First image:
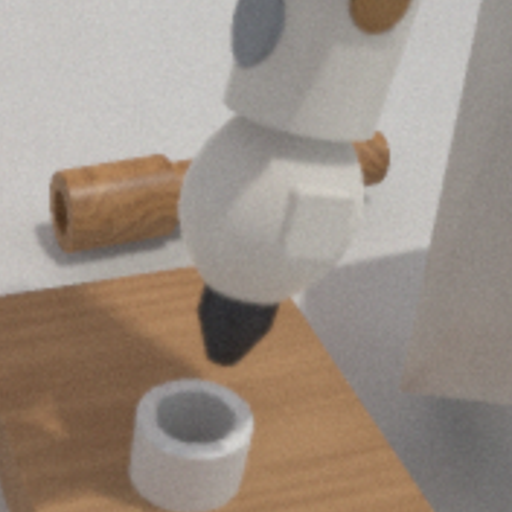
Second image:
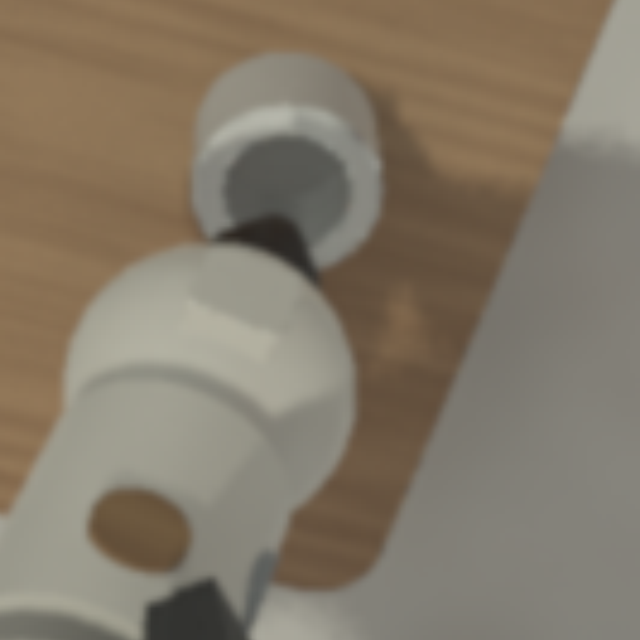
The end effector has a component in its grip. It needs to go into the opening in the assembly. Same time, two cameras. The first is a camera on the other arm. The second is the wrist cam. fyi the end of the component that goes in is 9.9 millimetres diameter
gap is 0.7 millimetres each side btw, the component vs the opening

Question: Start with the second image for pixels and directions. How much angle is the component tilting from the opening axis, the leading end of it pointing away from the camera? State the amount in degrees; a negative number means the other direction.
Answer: -6.2

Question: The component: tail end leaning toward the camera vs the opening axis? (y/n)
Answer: no

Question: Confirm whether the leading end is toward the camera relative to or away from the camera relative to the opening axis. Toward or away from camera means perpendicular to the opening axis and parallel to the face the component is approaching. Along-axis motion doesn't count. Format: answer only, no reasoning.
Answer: toward

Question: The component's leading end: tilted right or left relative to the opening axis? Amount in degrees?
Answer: right, 15.3°

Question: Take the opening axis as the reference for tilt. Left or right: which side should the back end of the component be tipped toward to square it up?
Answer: Right
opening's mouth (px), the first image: [195, 415]
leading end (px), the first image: [221, 359]
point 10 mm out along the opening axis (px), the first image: [205, 358]
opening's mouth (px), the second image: [286, 193]
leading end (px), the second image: [278, 234]
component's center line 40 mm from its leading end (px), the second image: [126, 575]
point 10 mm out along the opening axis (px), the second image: [288, 251]
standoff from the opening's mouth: 11.0 mm
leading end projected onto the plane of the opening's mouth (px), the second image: [277, 171]
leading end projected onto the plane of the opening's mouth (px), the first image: [209, 422]

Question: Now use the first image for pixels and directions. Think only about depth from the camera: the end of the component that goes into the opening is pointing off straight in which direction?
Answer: Toward the camera
